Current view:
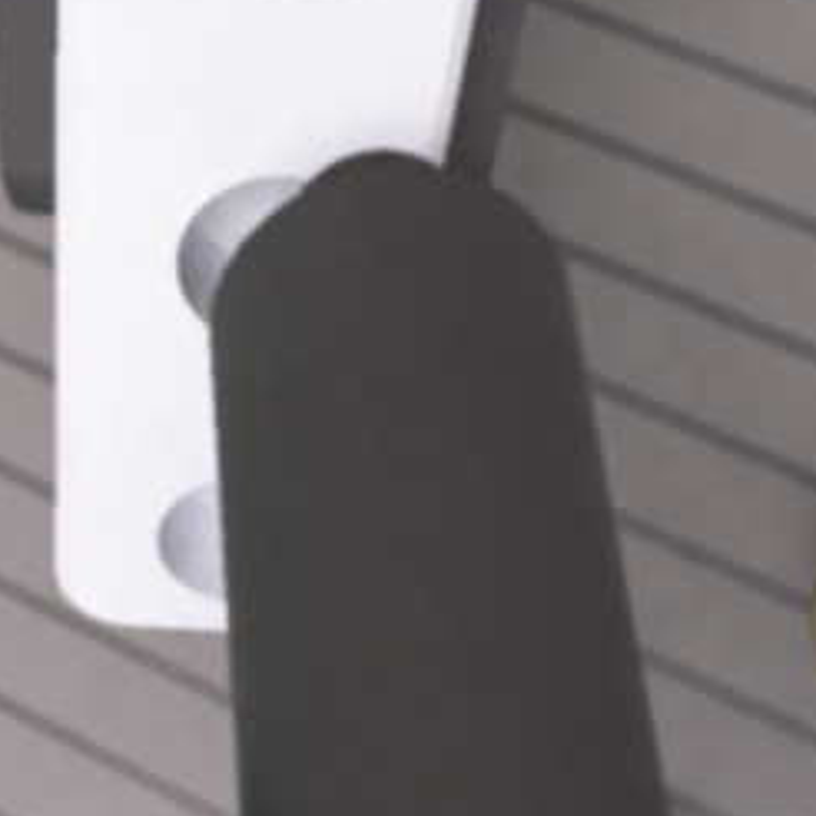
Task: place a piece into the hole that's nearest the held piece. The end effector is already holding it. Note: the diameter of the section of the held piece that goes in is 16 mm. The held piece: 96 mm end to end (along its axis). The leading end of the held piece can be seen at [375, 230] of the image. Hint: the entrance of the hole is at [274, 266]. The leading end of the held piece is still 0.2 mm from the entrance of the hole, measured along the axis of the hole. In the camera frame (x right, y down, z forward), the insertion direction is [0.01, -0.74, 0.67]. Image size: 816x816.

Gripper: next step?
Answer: Move the piece 9 mm to the left and 3 mm further from the camera. Then slide it straight in.
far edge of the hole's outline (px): [284, 348]
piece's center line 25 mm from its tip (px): [398, 413]
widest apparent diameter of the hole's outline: 200 px
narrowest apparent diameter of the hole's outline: 173 px
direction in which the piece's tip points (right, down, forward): [0.01, -0.74, 0.68]
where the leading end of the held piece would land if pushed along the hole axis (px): [375, 228]
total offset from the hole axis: 9 mm
